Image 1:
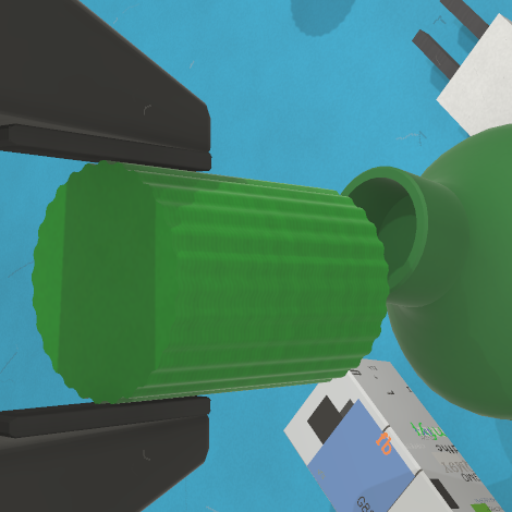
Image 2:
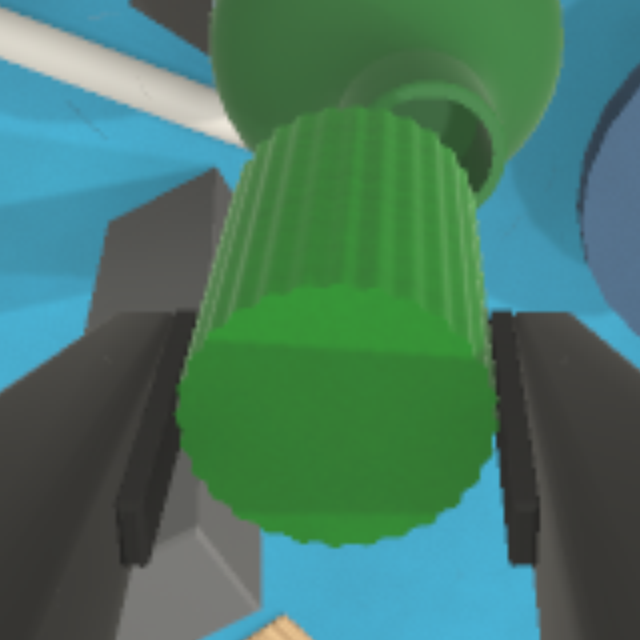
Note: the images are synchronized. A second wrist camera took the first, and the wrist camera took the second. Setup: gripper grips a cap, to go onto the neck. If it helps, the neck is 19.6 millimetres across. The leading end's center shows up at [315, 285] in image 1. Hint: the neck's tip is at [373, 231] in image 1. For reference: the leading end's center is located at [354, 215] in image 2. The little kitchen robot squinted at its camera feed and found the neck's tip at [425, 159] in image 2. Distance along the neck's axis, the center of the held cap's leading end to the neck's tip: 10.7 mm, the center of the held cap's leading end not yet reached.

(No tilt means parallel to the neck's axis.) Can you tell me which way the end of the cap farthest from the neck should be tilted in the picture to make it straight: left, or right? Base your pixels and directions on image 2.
Right
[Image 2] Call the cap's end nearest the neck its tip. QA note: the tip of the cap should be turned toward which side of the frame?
Left
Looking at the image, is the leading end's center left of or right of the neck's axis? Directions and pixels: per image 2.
left
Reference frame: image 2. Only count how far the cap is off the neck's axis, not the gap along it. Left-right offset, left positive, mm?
9.3 mm
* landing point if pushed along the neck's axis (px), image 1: [369, 296]
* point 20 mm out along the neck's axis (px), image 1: [267, 202]
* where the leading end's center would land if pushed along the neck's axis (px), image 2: [345, 168]
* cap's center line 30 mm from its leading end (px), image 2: [338, 407]
